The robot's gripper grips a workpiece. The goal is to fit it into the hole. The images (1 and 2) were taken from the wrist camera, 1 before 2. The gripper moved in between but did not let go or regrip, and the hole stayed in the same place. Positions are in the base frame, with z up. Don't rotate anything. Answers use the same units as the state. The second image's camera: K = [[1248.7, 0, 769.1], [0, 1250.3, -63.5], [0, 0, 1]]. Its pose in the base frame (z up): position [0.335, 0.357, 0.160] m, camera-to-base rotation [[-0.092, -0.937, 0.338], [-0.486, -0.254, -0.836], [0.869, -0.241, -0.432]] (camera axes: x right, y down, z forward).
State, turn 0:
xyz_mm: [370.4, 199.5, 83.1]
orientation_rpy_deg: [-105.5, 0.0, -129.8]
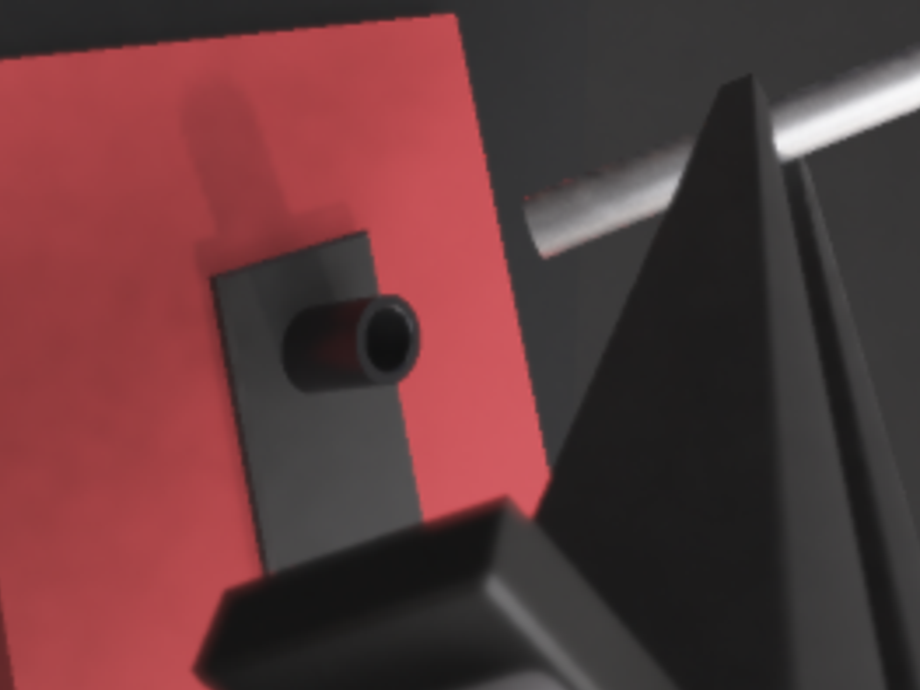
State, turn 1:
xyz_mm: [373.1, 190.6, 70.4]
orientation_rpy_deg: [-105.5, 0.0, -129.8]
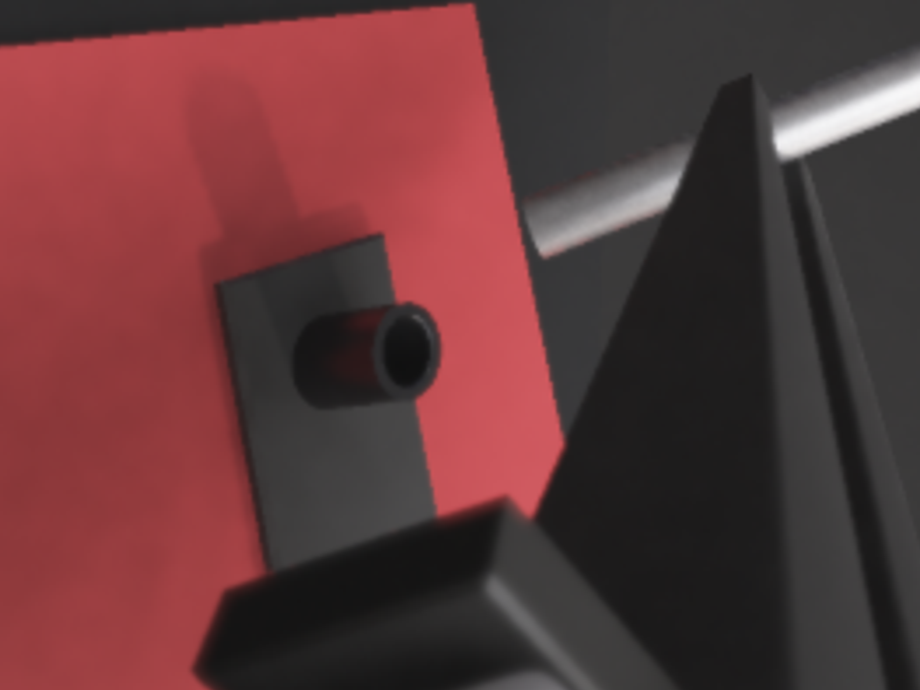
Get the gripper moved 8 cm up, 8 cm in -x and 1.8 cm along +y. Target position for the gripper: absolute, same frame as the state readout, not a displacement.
[293.1, 208.6, 150.4]
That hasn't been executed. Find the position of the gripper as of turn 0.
[370.4, 199.5, 83.1]
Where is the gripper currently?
[373.1, 190.6, 70.4]
